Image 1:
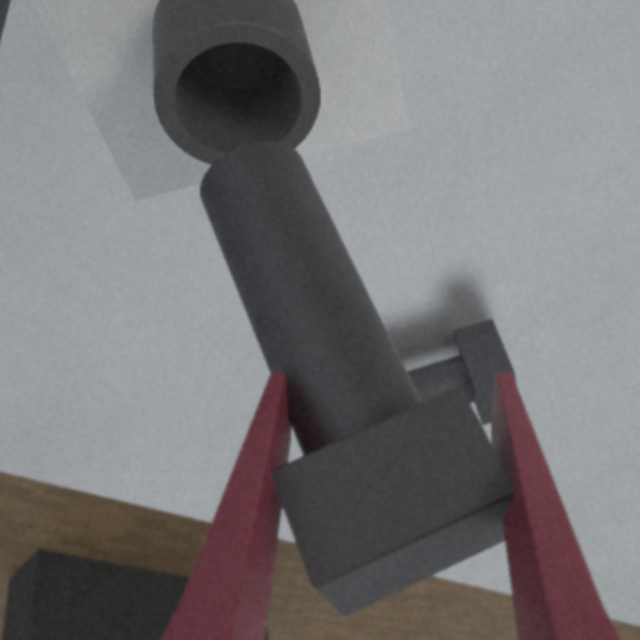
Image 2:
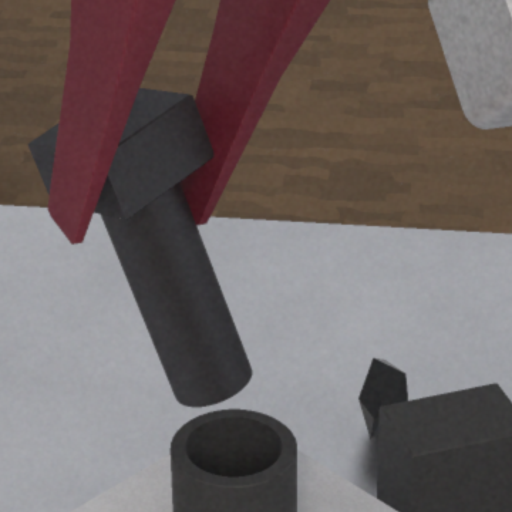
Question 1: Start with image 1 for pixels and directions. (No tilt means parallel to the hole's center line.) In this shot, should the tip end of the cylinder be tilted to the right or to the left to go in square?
It should be tilted to the right.
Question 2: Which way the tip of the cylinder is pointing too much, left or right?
It points too much to the left.
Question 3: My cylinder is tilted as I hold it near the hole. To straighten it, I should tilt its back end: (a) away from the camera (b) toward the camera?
b
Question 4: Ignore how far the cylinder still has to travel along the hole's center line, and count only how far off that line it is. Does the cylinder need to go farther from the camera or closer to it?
Closer to the camera, by 9.1 mm.
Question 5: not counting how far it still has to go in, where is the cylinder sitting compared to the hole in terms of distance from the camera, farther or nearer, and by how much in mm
farther, 9.1 mm
